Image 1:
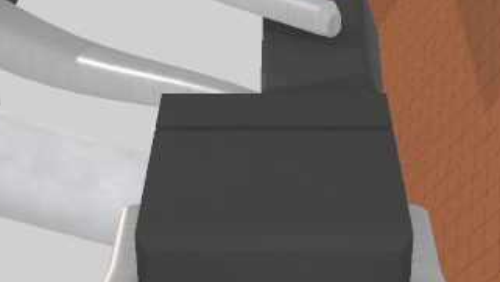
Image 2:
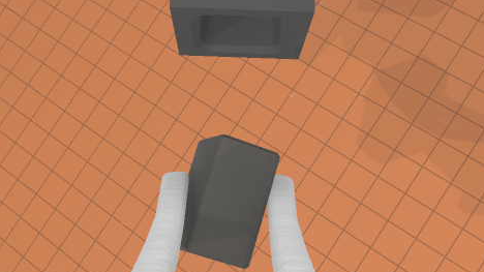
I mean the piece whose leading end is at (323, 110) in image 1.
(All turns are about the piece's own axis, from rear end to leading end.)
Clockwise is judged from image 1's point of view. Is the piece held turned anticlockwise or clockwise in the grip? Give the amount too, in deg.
anticlockwise, 18°
